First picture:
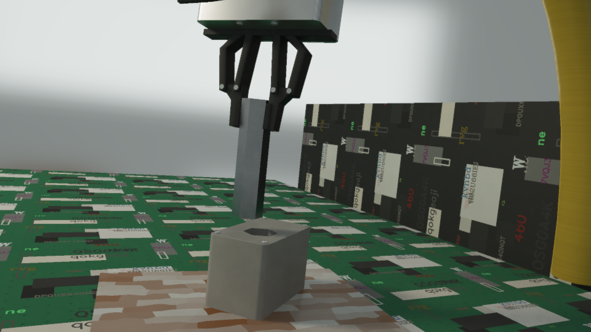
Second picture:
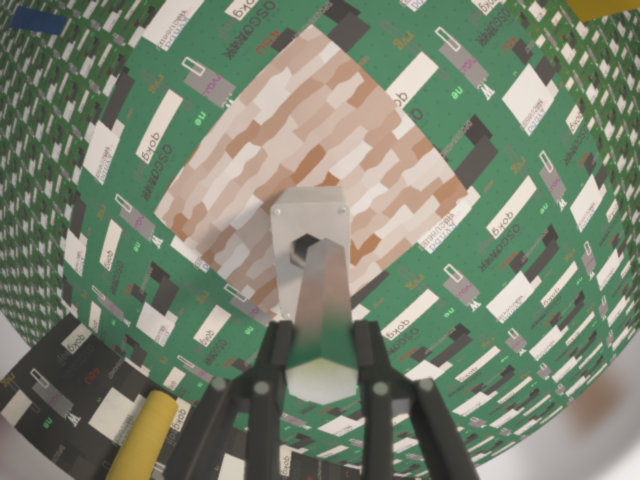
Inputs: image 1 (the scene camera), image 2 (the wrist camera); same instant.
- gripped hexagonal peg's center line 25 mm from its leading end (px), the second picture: (325, 274)
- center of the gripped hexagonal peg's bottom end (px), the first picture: (247, 215)
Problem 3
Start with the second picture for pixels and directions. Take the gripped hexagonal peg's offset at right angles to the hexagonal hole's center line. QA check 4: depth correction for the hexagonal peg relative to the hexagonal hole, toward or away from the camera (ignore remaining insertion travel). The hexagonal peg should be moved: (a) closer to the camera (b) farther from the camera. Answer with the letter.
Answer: b
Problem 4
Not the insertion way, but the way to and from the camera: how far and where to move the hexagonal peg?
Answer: 5.3 mm farther from the camera
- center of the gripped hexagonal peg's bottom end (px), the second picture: (326, 256)
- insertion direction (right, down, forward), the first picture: [-0.10, 0.99, 0.08]
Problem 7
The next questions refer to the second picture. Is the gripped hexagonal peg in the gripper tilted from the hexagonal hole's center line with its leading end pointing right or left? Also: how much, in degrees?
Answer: 0°
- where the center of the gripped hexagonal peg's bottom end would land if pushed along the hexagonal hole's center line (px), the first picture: (245, 230)
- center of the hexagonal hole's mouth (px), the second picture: (308, 253)
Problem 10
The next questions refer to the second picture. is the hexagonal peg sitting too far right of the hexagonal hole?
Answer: yes
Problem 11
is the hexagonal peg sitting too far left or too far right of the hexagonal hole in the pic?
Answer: too far right
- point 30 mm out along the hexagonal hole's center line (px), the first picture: (263, 199)
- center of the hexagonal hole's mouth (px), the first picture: (260, 232)
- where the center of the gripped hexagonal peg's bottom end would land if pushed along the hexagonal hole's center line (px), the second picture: (326, 248)
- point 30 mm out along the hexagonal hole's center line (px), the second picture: (304, 272)
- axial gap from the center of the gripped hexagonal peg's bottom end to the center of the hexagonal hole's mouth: 13.4 mm
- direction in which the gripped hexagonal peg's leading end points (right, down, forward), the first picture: [-0.10, 0.99, 0.08]
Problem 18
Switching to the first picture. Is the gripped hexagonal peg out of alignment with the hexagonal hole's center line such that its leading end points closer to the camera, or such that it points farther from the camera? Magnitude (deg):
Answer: 0°
